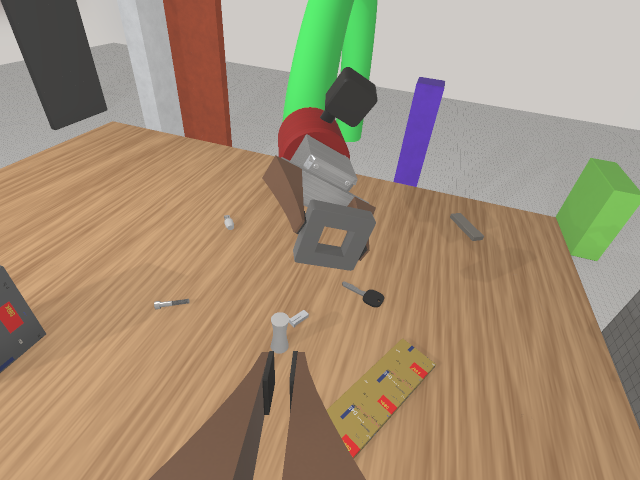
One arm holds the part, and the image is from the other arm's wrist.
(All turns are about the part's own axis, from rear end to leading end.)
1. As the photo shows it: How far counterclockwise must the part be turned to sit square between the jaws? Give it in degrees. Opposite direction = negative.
-14

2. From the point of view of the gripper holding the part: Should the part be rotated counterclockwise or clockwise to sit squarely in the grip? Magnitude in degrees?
counterclockwise, 14°
